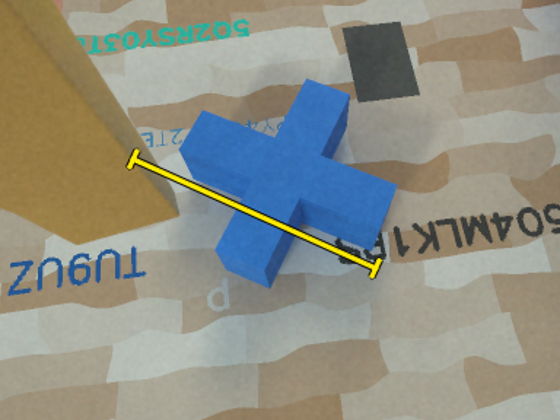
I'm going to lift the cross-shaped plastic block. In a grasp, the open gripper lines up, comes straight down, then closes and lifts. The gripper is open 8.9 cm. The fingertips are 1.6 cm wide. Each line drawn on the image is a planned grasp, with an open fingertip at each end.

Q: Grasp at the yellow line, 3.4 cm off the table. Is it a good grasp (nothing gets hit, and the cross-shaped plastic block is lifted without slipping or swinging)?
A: No
